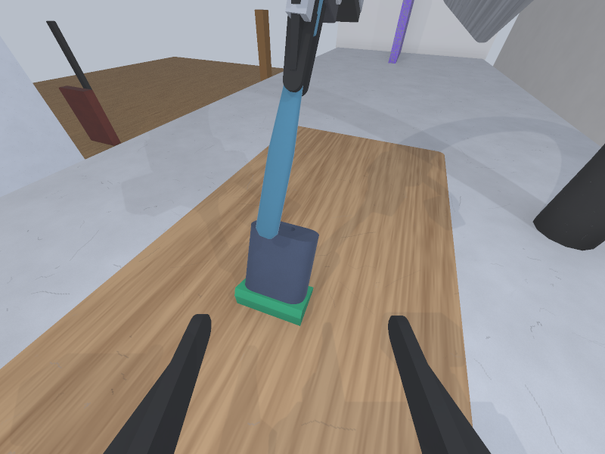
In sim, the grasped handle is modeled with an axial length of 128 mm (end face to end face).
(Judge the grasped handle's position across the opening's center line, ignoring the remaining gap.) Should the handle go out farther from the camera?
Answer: Yes

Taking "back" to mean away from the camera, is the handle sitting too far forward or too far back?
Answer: too far forward

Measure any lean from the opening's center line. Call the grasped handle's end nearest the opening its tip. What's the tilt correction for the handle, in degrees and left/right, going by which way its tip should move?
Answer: 3° right

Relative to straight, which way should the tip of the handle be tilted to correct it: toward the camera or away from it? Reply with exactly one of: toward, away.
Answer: toward

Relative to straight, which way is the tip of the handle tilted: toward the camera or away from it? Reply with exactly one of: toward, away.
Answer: away

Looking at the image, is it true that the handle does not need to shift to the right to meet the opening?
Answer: No

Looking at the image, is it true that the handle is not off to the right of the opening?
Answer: Yes
